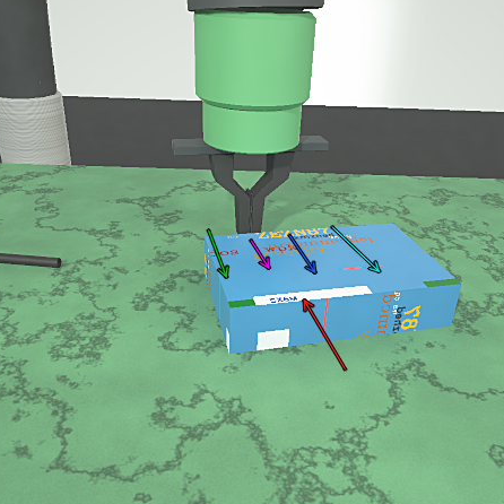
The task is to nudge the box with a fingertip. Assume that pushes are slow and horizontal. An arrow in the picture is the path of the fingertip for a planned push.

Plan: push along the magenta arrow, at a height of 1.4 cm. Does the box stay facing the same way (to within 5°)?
No.

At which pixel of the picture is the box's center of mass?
(322, 279)

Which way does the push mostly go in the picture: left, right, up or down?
down
